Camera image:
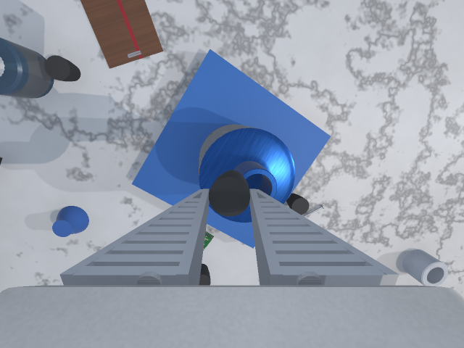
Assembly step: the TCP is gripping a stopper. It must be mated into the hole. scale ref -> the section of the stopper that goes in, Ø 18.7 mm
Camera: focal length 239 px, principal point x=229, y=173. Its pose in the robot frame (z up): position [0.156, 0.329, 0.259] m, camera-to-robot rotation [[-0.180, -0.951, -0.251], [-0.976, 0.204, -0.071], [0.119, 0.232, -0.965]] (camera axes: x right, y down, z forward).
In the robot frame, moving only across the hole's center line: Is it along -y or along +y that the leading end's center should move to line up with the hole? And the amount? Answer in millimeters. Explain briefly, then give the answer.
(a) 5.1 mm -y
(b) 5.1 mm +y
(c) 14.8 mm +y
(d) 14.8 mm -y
Move right ≈ 16.3 mm, along [-0.18, -0.98, 0.00]
Move toward the bottom of the picture ≈ 6.3 mm, along [-0.98, 0.18, 0.00]
y: 16.3 × -0.98 + 6.3 × 0.18 = -14.8 mm
Final answer: d

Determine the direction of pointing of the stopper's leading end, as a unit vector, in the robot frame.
[-0.03, -0.19, -0.98]

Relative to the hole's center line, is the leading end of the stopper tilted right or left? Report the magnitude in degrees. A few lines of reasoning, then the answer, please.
Leading end at x=232, y=182
20 mm back along its center line: x=229, y=194
If it were straight, that would be at x=237, y=193
The difference has a component of 7.6 px left
At about 2.02 px/mm, that's 7.6 / 2.02 = 3.8 mm
Its back end leans asin(3.8 / 20) = 11° that way, so its leading end points right
Final answer: 11° right

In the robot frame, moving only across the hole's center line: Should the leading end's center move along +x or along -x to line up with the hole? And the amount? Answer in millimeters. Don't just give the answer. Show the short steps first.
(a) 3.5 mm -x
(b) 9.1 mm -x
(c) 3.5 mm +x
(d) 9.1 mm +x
Move right ≈ 16.3 mm, along [-0.18, -0.98, 0.00]
Move toward the bottom of the picture ≈ 6.3 mm, along [-0.98, 0.18, 0.00]
x: 16.3 × -0.18 + 6.3 × -0.98 = -9.1 mm
Final answer: b

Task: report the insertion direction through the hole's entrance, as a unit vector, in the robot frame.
[0.00, 0.00, -1.00]

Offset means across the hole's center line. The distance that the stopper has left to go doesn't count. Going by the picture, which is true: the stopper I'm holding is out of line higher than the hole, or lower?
higher

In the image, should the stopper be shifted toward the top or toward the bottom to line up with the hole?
Toward the bottom
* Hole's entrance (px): x=257, y=188
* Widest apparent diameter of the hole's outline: 31 px
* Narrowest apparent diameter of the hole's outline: 29 px
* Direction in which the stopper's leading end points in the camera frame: [0.07, -0.24, 0.97]
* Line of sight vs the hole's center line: 22°
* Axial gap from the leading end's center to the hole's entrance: 6.8 mm
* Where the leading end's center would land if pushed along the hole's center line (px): x=230, y=179
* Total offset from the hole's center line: 17.5 mm
